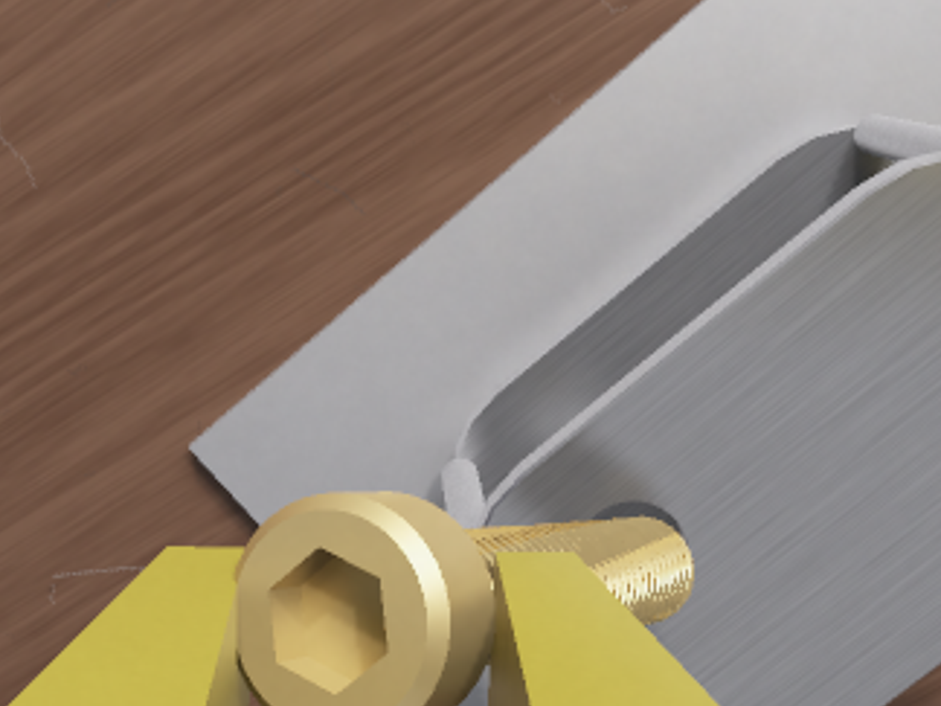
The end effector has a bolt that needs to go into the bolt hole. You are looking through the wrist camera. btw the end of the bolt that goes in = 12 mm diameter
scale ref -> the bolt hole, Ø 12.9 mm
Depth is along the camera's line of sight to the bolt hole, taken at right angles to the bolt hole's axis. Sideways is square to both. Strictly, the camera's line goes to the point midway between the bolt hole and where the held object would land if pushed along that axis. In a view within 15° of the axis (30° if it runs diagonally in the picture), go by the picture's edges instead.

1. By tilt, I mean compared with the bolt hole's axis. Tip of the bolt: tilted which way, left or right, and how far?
18° to the right
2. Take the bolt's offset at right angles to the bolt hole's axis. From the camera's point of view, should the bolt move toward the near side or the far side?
Toward the far side.
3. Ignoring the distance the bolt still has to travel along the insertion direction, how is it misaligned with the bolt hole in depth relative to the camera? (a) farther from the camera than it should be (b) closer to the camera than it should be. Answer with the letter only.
b
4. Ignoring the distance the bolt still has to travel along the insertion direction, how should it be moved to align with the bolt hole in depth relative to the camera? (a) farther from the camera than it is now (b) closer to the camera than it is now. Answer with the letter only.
a
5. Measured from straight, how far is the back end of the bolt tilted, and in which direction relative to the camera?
25°, toward the camera
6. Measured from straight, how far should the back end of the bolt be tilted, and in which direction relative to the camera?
25°, away from the camera
